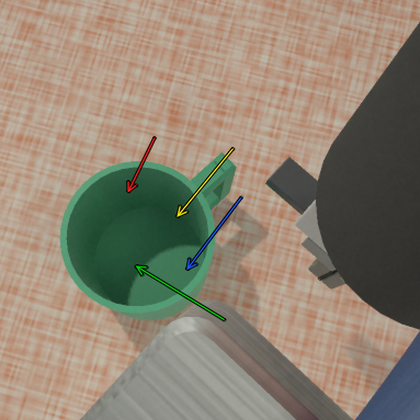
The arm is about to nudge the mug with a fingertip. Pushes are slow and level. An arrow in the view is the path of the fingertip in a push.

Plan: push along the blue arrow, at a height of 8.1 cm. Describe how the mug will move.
It slides, and turns clockwise by about 30° (seen from above).
